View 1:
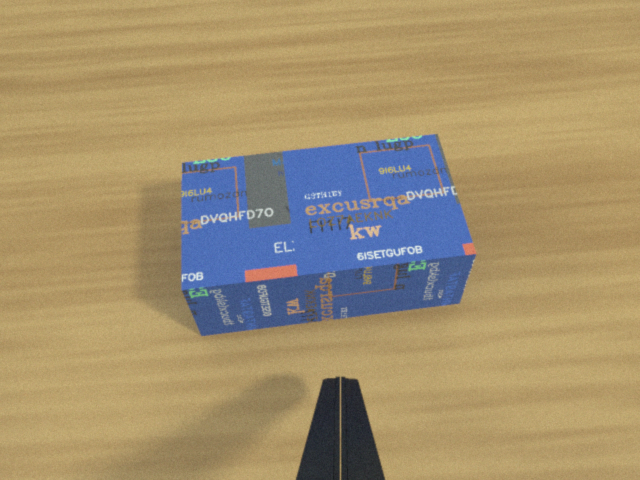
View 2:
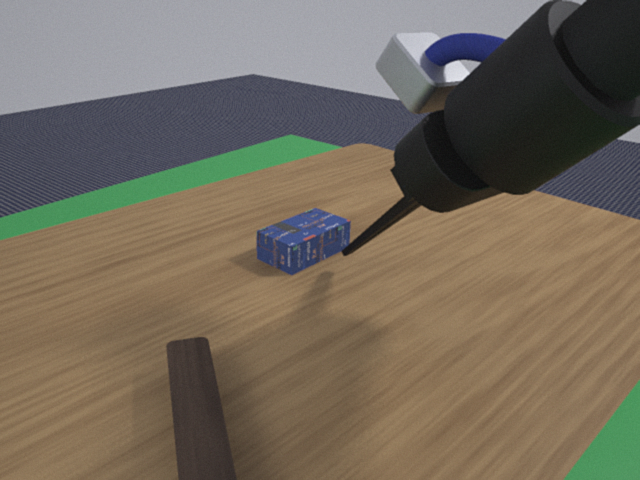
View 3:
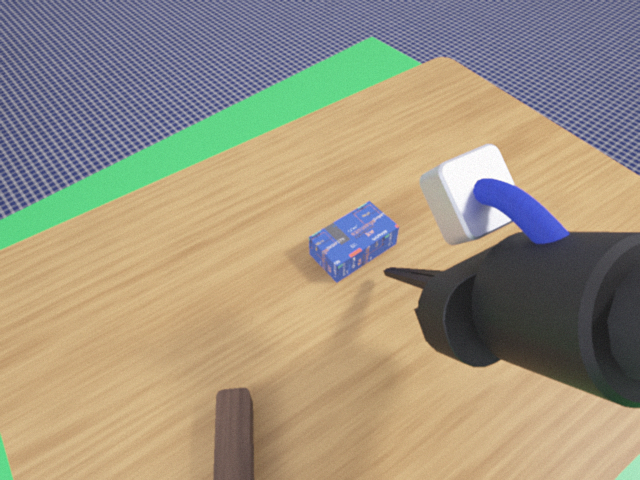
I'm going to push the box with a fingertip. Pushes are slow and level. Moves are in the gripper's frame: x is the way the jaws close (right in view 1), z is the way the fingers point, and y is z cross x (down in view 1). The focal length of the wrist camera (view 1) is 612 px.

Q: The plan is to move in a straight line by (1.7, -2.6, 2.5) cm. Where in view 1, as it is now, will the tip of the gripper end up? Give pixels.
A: (411, 247)

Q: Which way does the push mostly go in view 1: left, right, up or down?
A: up

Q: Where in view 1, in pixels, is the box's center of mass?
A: (321, 233)

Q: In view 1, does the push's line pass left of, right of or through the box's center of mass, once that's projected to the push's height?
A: Right of it

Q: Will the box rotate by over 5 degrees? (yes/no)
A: yes

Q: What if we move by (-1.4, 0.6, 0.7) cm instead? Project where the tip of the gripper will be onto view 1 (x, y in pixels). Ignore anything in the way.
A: (280, 397)

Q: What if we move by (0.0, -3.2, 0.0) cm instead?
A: (340, 240)
